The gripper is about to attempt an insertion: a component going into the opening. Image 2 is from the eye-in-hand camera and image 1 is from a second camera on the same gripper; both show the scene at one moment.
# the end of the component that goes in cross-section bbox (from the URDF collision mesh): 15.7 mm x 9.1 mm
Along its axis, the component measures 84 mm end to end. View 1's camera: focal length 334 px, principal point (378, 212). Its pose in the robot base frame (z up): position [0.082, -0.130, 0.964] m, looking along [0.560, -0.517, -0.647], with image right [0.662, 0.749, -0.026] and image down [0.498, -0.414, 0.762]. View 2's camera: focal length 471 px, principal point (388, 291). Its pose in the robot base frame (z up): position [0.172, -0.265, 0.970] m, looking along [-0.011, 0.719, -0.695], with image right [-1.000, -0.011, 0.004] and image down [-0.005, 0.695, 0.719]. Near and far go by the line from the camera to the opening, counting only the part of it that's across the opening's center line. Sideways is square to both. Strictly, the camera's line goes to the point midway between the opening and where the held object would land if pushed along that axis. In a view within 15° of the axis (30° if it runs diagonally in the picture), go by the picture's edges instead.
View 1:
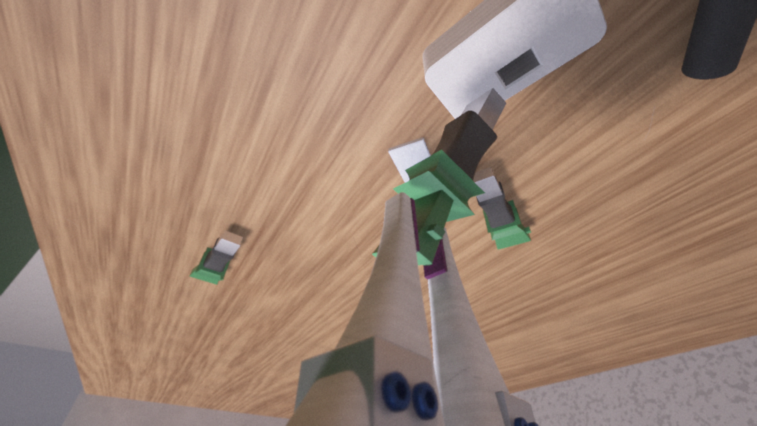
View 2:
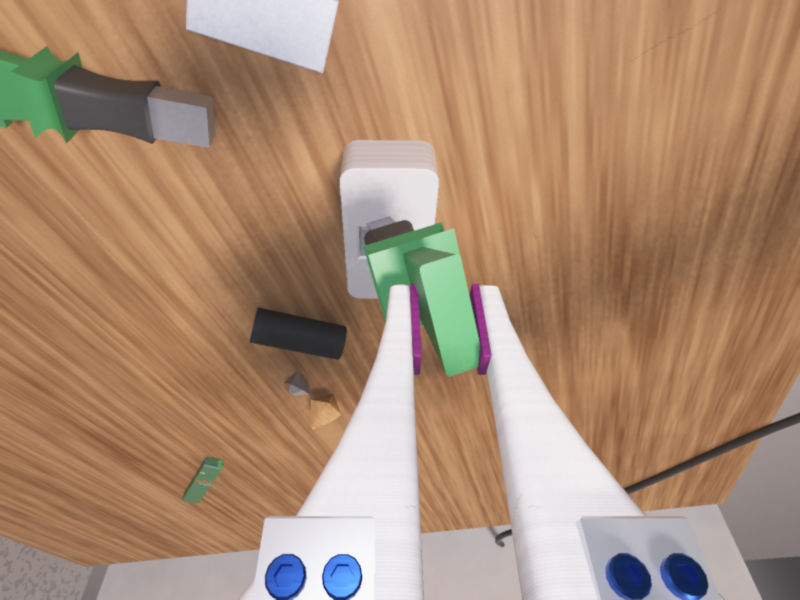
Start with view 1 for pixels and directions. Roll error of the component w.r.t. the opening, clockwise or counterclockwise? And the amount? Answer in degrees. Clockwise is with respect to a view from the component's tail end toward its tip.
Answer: counterclockwise, 13.0°
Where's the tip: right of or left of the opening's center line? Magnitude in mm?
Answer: left, 17.4 mm
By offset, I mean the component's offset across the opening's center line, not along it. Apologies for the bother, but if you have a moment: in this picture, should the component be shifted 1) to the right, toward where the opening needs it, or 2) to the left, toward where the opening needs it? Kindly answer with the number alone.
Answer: 1
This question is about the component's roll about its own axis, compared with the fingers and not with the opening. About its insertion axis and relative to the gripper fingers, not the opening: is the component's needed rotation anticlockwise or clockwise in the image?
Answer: clockwise
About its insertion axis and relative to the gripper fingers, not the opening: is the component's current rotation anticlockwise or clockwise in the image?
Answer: anticlockwise
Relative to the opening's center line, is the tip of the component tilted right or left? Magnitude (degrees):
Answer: right, 28.6°
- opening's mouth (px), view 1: (518, 68)
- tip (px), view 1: (486, 103)
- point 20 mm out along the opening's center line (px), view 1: (530, 91)
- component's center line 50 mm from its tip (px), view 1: (440, 185)
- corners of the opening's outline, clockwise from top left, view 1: (496, 72), (532, 48), (540, 65), (506, 87)
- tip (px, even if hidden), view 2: (383, 239)
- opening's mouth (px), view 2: (370, 243)
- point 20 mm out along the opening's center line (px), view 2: (369, 275)
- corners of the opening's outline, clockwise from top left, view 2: (358, 227), (381, 228), (381, 257), (359, 257)
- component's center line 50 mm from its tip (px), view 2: (414, 275)
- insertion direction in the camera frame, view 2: [0.00, -0.72, 0.70]
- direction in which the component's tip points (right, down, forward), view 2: [-0.19, -0.31, 0.93]
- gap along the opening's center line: 17.6 mm
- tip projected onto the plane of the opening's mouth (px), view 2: (383, 211)
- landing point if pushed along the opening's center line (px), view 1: (479, 82)
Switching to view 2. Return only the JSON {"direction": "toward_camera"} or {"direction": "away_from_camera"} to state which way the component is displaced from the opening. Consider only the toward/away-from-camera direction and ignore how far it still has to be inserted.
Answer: {"direction": "toward_camera"}
